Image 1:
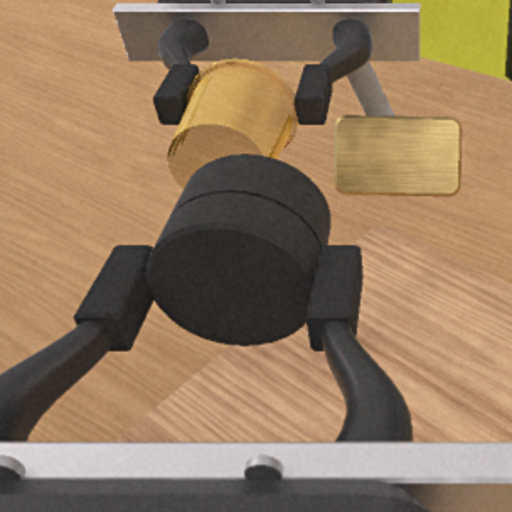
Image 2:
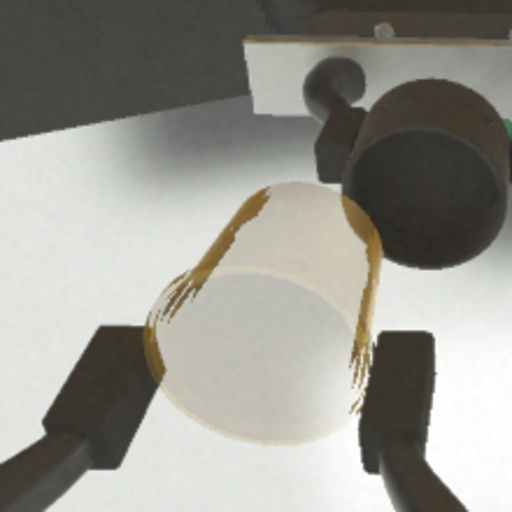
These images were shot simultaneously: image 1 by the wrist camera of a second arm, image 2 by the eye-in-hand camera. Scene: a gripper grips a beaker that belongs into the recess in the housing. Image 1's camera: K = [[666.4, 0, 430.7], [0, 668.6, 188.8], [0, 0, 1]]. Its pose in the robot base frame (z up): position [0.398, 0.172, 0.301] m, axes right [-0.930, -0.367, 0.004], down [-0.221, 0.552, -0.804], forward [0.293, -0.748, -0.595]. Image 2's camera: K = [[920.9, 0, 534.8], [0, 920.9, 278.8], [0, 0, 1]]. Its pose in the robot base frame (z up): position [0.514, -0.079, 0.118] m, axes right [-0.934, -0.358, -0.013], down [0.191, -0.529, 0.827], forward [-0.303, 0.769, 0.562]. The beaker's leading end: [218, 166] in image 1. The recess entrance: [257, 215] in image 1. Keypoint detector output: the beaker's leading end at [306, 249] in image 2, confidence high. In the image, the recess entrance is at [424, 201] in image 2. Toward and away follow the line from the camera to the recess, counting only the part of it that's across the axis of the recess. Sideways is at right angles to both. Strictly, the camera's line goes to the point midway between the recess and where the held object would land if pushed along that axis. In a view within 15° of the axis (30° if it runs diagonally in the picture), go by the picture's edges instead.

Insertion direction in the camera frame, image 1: [0.00, 0.58, -0.81]
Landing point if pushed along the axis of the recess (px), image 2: [336, 177]
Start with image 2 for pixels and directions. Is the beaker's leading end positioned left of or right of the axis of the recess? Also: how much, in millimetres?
Left, 17.4 mm
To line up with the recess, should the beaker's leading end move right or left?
Right
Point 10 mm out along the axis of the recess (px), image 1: [266, 189]
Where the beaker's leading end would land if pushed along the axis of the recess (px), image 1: [187, 232]
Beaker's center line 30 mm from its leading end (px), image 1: [244, 110]
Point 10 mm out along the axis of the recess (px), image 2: [418, 226]
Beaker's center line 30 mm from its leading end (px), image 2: [261, 358]
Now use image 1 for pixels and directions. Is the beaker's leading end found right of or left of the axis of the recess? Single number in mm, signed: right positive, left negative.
-12.7
